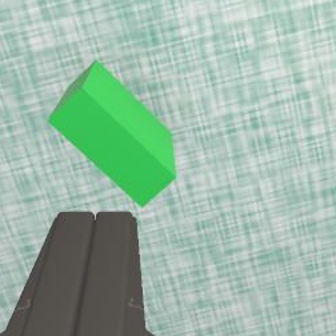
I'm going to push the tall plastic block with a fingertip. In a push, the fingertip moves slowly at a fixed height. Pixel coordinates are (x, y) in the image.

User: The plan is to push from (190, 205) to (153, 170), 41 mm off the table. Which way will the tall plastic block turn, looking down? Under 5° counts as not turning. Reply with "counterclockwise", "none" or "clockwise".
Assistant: none
